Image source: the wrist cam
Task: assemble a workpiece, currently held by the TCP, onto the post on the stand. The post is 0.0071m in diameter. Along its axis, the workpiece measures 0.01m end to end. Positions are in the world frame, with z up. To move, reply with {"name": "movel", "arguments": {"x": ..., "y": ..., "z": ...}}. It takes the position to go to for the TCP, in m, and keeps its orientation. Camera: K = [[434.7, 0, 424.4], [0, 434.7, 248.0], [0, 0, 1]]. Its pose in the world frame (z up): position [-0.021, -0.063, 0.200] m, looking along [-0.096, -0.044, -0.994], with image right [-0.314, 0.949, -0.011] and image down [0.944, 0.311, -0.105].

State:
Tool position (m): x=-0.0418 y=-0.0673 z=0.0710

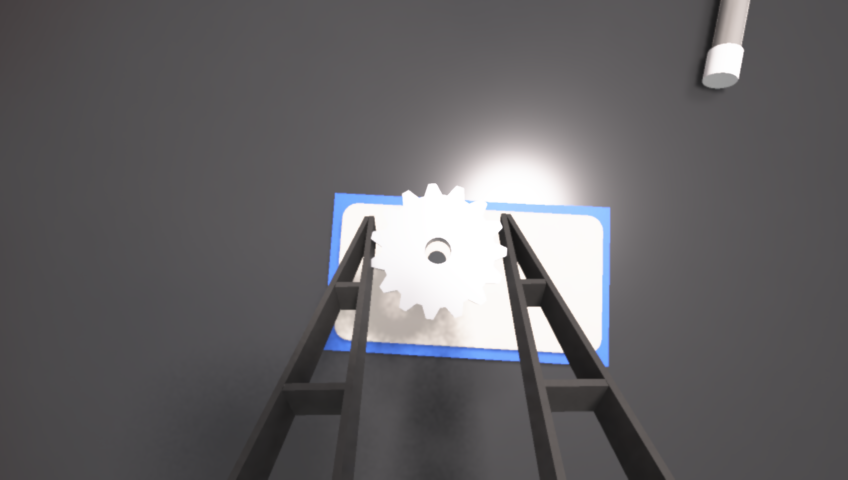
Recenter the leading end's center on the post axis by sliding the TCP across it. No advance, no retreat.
{"name": "movel", "arguments": {"x": -0.0424, "y": -0.0673, "z": 0.0710}}
